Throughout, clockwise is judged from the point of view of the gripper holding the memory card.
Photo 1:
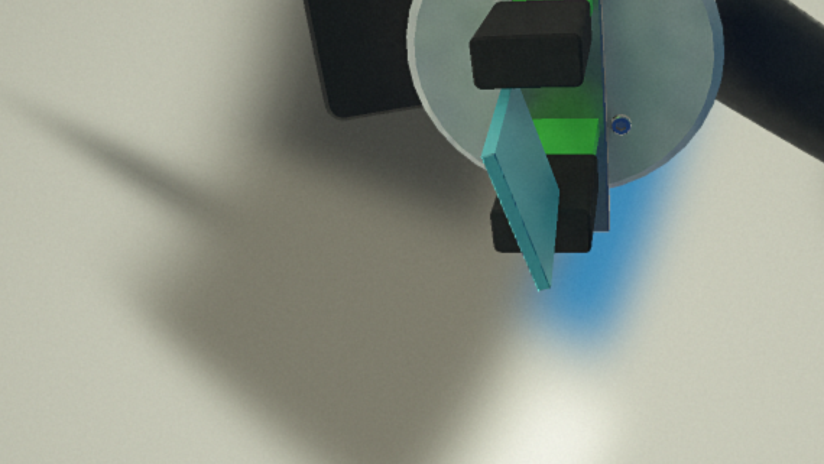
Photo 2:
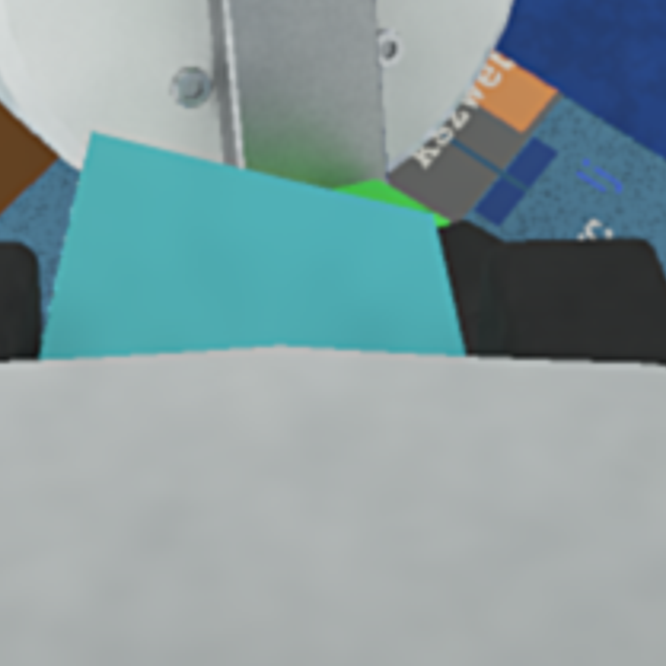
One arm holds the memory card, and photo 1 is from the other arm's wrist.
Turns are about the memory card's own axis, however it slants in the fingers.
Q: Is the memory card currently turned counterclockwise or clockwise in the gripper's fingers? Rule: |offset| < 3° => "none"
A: clockwise
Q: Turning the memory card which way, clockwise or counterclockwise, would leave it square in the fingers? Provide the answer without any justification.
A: counterclockwise
